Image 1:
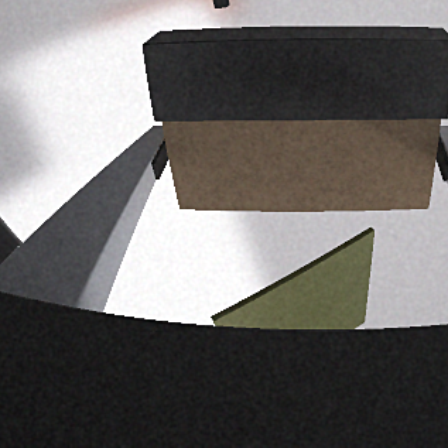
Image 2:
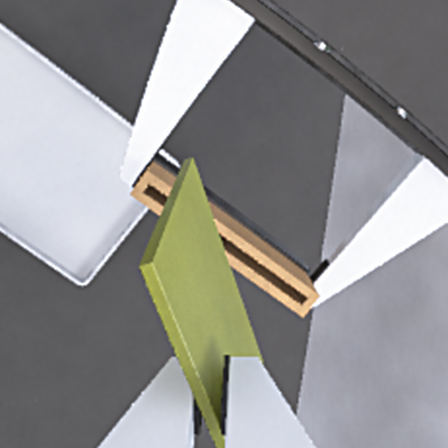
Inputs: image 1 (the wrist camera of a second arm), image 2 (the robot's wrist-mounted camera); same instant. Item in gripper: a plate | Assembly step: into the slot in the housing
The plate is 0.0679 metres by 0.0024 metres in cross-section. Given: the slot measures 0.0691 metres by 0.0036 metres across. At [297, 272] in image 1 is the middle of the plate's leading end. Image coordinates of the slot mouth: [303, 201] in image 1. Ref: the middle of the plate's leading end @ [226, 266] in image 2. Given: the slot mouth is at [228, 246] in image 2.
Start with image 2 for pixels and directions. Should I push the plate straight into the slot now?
No. Tilt the plate's rear end 5° to the right and 8° toward the top of the picture, pivoting on its leading end. Turn it 35° anticlockwise, as seen from its rear end. Move the plate 2.3 mm to the right and 1.8 mm toward the bottom of the picture. Then guide it straight in.

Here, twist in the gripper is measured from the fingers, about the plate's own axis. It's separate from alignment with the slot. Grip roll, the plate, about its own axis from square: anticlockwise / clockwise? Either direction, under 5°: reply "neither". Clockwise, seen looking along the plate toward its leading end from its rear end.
anticlockwise
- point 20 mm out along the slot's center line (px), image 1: [305, 249]
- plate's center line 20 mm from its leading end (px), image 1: [301, 301]
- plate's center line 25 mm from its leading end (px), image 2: [222, 305]
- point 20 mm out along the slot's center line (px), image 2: [231, 261]
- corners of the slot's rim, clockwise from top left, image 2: [149, 183], [308, 298], [301, 305], [142, 192]
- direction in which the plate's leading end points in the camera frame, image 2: [-0.02, -0.50, 0.86]
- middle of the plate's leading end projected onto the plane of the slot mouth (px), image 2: [221, 241]
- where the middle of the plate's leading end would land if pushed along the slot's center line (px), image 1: [293, 201]
